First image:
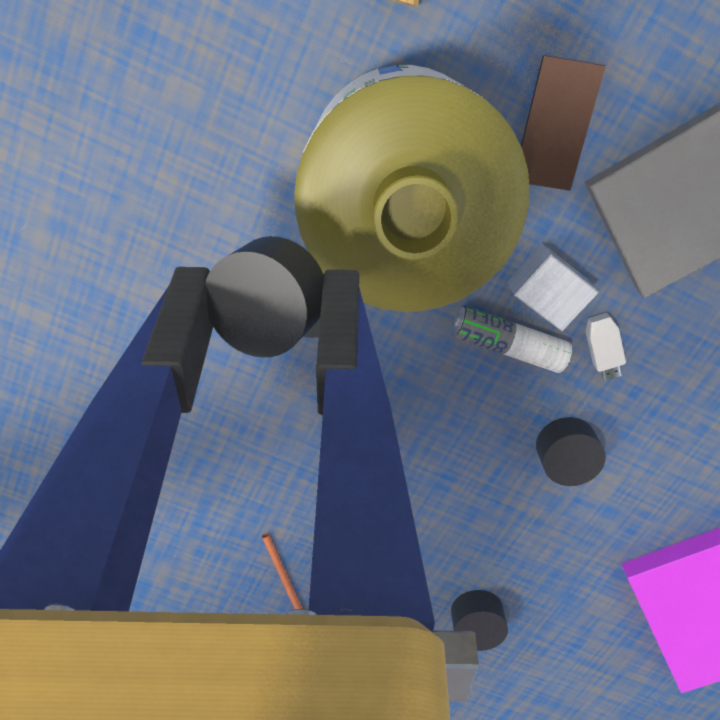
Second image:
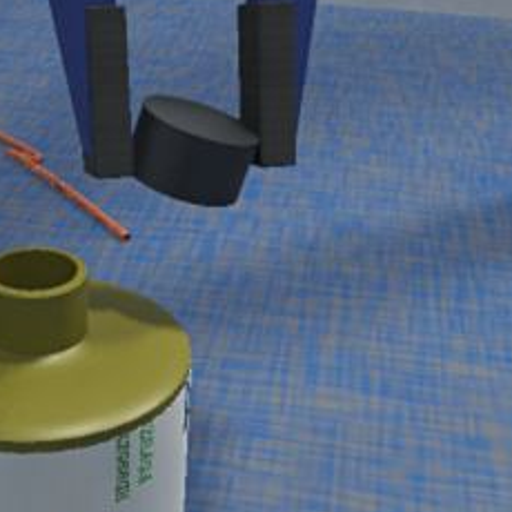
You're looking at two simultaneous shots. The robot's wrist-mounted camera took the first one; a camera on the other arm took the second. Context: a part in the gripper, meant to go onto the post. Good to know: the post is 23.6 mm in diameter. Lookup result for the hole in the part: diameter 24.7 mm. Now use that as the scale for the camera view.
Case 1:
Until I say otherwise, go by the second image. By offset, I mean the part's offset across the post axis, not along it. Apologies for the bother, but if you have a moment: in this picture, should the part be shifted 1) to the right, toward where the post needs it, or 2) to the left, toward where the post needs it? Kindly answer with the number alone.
2
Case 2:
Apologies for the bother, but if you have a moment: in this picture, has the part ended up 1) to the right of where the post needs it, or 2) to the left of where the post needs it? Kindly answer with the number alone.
1
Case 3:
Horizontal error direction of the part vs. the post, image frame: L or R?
R
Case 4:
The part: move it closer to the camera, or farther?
Closer
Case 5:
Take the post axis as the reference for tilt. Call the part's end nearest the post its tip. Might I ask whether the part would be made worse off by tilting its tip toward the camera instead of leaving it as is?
Yes
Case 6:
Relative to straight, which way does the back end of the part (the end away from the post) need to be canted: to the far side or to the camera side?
Camera side
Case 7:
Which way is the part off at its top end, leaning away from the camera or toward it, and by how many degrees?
Away from the camera, 3°
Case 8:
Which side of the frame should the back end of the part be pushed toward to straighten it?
Left
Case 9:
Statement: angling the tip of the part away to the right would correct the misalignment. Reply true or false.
true
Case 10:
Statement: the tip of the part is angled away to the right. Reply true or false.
false
